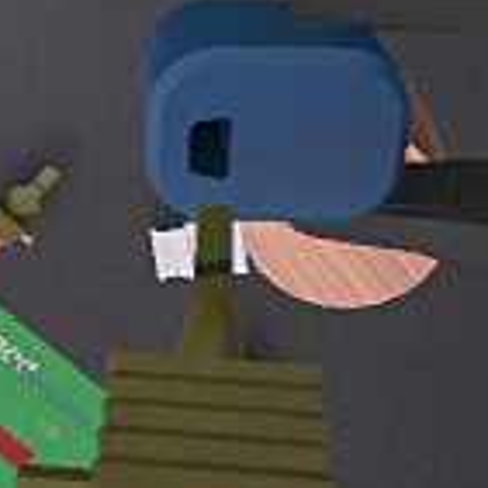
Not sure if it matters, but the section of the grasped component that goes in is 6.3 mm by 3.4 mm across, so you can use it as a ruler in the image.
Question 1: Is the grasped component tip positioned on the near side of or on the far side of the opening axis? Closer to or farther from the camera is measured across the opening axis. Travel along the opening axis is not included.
far side

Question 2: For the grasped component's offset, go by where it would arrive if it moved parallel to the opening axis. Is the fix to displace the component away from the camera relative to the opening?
No

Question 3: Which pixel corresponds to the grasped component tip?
(213, 230)

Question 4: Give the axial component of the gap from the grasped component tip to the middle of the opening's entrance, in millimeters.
7.7 mm

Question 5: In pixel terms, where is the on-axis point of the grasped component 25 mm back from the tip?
(210, 423)

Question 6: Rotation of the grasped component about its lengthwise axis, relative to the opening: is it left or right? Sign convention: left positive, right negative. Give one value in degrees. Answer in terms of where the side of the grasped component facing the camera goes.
0.2

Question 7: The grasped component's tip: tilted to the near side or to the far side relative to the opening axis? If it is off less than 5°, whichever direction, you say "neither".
neither

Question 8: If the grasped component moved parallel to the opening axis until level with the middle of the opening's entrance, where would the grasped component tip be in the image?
(207, 189)

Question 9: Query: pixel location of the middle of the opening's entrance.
(209, 148)

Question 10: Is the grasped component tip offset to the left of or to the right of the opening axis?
left

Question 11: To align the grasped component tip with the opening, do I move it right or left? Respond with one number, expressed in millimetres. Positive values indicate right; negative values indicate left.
0.9

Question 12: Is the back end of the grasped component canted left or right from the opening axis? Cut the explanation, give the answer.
left

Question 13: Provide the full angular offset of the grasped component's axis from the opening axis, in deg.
5.3°
